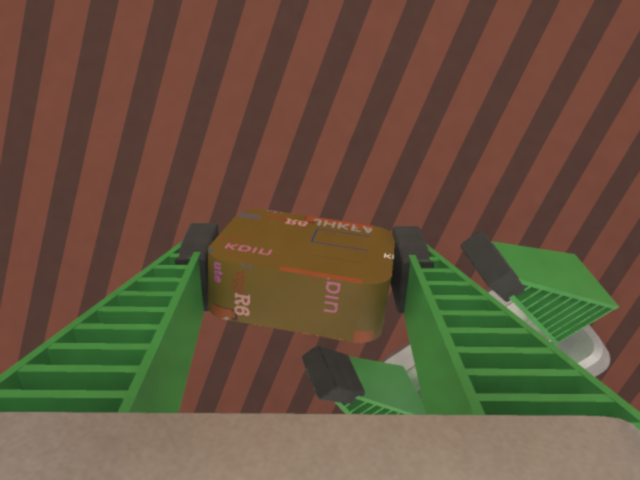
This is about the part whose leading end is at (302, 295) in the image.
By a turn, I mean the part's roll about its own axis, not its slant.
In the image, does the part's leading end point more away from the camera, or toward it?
Away

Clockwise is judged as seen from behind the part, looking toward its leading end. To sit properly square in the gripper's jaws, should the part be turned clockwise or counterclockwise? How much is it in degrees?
10 degrees counterclockwise

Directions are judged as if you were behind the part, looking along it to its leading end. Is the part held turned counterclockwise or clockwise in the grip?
Clockwise
